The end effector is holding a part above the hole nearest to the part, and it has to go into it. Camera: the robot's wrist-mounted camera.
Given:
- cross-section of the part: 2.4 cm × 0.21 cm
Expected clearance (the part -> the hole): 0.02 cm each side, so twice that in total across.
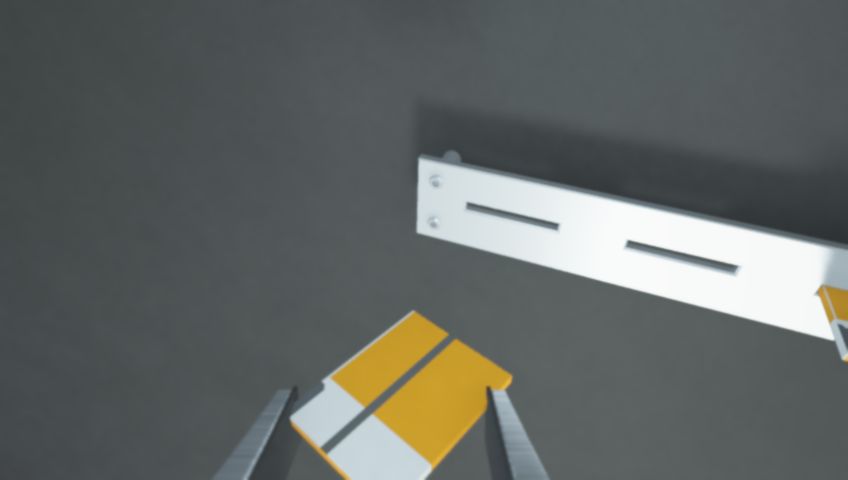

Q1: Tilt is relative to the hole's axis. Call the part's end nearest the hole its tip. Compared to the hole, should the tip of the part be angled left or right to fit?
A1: Left.

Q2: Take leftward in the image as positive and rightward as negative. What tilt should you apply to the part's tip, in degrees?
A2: 21°

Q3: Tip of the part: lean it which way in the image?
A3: Left

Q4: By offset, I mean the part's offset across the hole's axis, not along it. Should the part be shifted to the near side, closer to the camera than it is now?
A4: Yes
